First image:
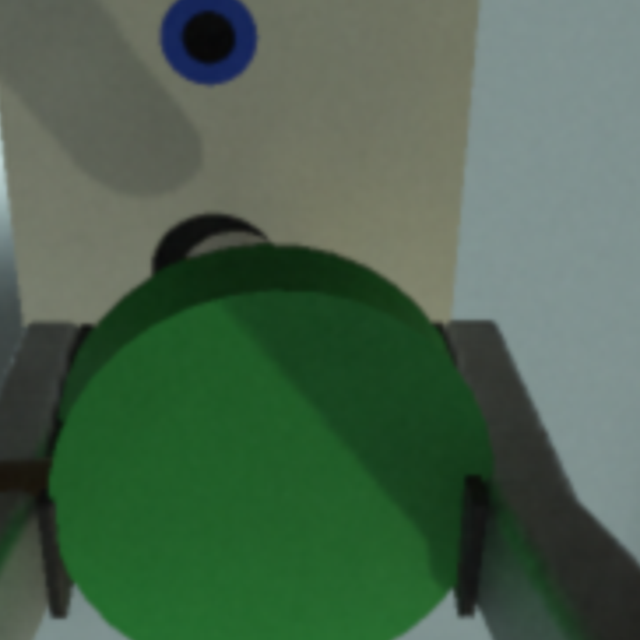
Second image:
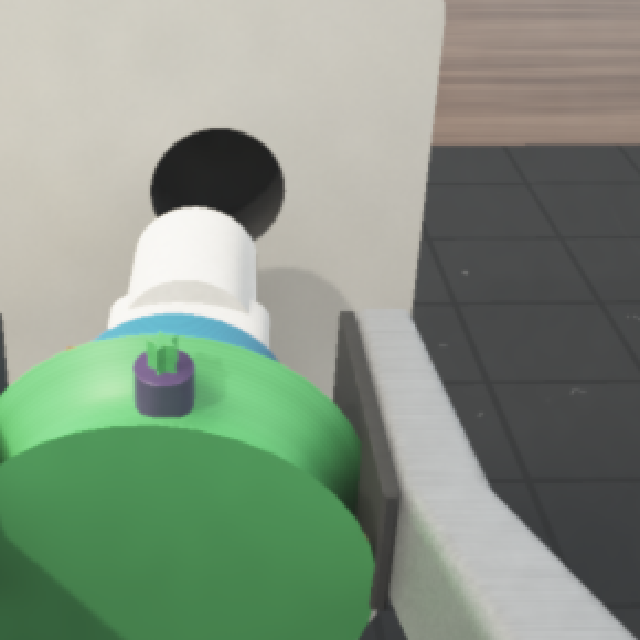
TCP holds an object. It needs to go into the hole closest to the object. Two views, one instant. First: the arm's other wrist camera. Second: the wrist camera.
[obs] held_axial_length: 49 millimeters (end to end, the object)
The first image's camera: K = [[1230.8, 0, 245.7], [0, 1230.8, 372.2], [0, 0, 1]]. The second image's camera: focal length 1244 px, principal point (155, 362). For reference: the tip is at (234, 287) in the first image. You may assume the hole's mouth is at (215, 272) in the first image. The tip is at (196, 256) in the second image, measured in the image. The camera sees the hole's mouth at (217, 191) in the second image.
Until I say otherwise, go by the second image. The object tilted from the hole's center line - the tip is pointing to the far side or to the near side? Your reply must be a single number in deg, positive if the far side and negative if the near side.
-7.0
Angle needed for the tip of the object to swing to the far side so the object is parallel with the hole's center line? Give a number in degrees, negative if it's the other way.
7.0
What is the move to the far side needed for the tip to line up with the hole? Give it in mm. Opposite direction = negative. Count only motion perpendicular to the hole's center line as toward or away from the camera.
-3
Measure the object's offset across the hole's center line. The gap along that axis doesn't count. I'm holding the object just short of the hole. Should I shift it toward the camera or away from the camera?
I should shift it toward the camera.
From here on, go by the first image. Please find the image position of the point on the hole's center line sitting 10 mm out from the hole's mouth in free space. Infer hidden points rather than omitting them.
(212, 310)
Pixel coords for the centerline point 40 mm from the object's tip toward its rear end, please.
(264, 446)
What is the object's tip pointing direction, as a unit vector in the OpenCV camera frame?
[-0.07, -0.42, 0.91]
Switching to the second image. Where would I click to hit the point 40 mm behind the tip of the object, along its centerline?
(168, 506)
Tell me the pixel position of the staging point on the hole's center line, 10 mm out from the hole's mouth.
(220, 227)
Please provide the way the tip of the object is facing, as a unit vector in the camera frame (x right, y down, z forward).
[0.09, -0.63, 0.77]
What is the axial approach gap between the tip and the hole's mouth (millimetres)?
10 mm
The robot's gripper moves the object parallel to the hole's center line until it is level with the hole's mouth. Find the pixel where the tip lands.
(195, 217)
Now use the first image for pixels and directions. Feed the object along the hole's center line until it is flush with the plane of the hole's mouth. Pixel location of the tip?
(236, 247)
